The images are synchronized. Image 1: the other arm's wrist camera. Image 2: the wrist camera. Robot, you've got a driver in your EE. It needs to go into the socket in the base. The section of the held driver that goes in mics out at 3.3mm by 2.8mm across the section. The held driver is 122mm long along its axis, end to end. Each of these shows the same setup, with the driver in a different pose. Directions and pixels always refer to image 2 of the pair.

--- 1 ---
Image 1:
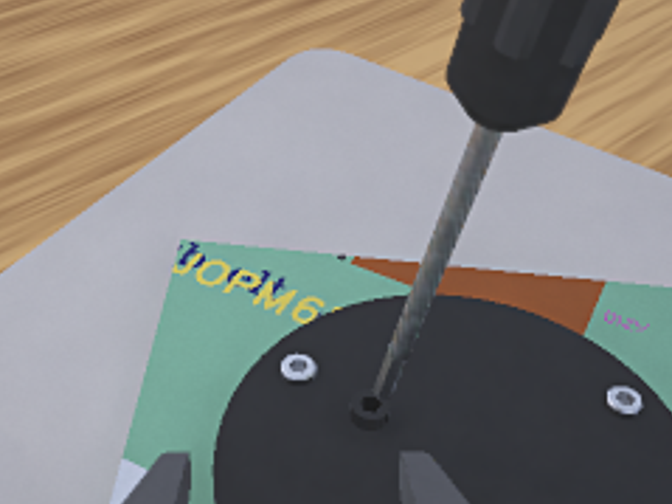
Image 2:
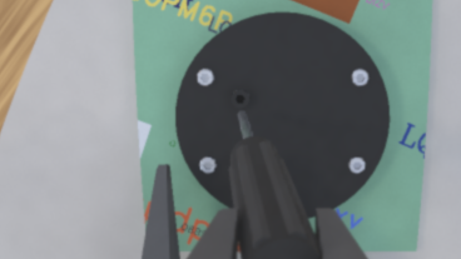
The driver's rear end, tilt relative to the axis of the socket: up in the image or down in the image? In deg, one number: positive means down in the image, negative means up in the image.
+2

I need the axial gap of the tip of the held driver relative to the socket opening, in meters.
0.0079 m

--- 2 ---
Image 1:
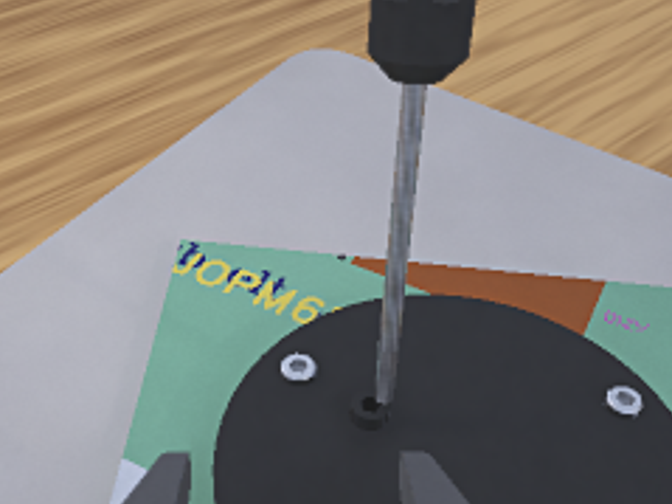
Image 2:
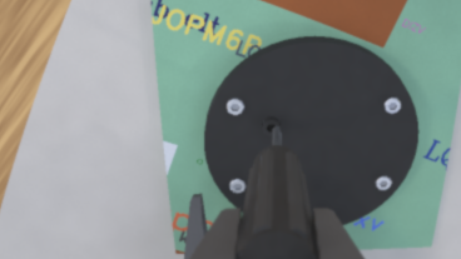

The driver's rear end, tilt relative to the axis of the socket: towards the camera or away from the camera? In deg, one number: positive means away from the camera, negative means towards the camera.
-17

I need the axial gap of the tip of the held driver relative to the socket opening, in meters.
0.0013 m

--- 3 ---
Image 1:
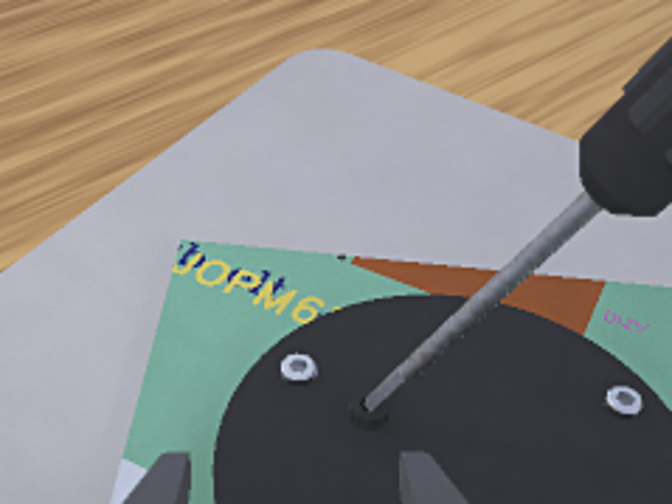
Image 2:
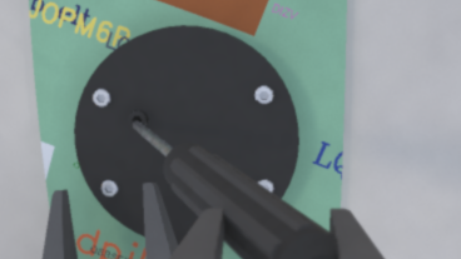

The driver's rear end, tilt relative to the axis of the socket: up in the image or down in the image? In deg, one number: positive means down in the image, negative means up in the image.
0

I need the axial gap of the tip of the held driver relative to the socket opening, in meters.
0.0011 m

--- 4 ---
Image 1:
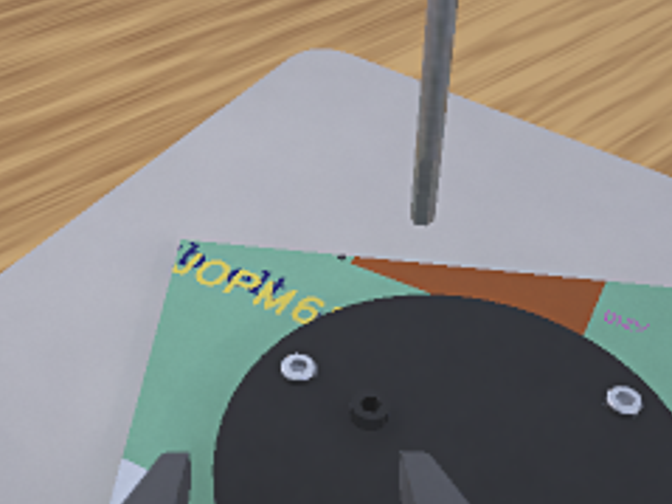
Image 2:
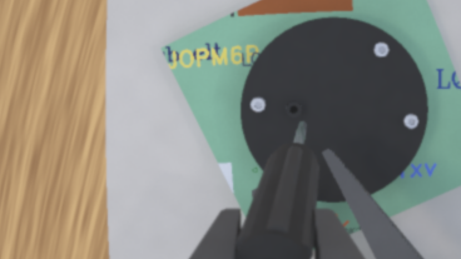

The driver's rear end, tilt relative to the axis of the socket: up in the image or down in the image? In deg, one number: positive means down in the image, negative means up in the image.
+1

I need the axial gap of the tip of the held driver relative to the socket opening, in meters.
0.0387 m

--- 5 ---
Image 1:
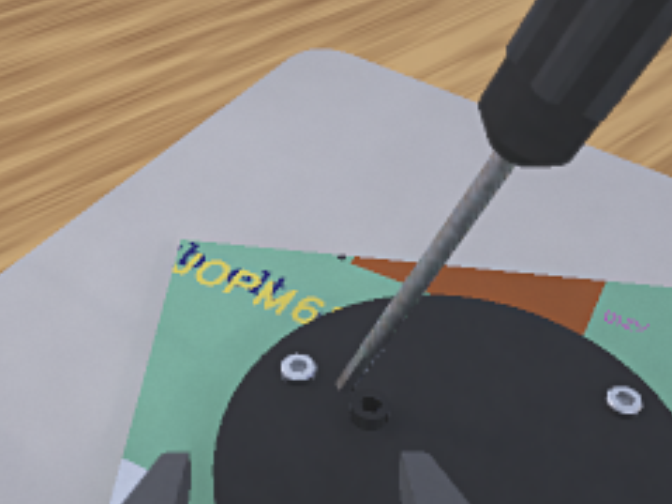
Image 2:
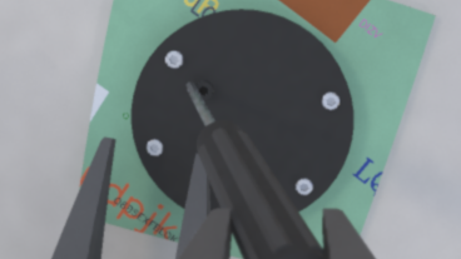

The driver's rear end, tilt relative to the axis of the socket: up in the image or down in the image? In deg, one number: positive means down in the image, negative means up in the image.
+6

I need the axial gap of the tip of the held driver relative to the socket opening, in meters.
0.0022 m
